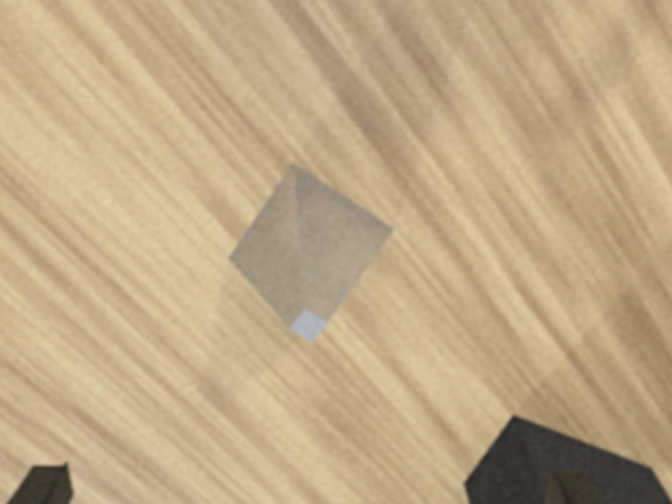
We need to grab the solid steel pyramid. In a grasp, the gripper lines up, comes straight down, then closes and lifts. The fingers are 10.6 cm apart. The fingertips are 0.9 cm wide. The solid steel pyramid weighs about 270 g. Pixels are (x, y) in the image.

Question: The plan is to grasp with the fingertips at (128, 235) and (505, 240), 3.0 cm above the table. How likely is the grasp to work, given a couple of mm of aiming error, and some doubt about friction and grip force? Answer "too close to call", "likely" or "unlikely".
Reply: unlikely
